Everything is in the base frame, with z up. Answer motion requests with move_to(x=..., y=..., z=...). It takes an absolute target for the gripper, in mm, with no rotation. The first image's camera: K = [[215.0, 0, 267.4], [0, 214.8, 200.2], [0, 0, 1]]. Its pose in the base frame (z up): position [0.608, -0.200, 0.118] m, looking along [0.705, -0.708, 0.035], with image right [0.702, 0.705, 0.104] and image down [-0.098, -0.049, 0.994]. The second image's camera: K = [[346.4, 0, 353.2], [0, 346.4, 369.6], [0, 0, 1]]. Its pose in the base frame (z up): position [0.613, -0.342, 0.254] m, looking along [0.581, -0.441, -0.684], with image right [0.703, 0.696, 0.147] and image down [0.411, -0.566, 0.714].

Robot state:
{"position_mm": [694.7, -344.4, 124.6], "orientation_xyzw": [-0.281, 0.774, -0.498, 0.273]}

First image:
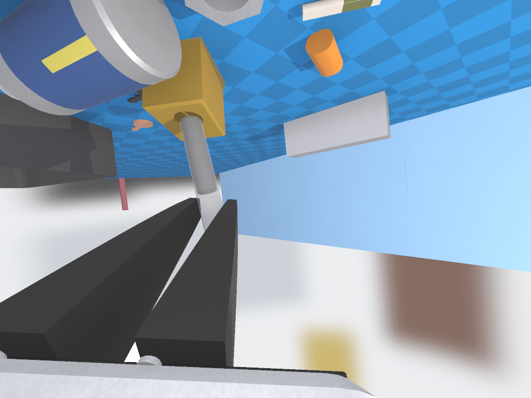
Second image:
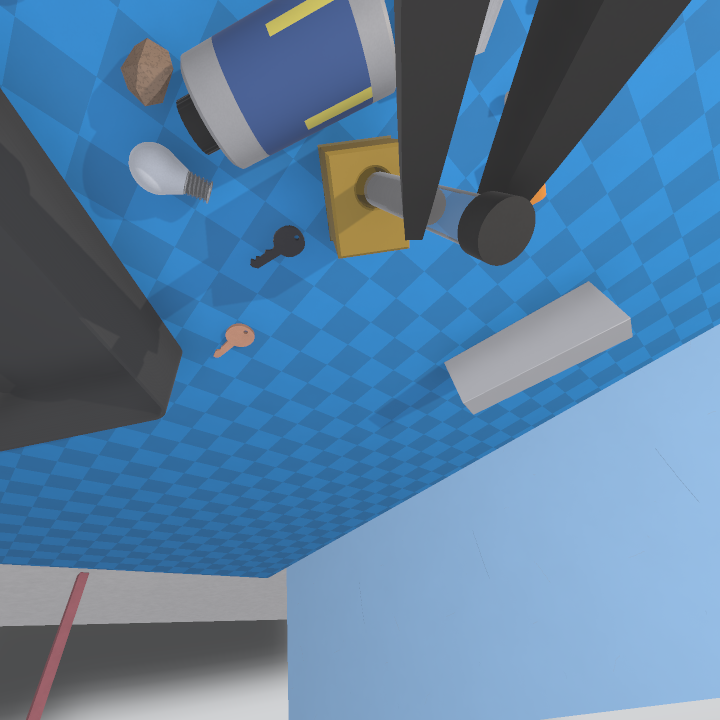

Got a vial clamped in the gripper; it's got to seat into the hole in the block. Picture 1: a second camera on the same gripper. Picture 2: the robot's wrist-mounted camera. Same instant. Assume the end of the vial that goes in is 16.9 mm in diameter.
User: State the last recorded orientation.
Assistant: [-0.281, 0.774, -0.498, 0.273]

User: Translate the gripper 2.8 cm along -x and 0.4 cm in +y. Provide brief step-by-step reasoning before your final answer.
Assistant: Now at [694.7, -344.4, 124.6]
Move by [-28.0, 4.0, 0.0]
x: 694.7 - 28.0 = 666.7
y: -344.4 + 4.0 = -340.4
z: 124.6 + 0.0 = 124.6
So: move_to(x=666.7, y=-340.4, z=124.6)
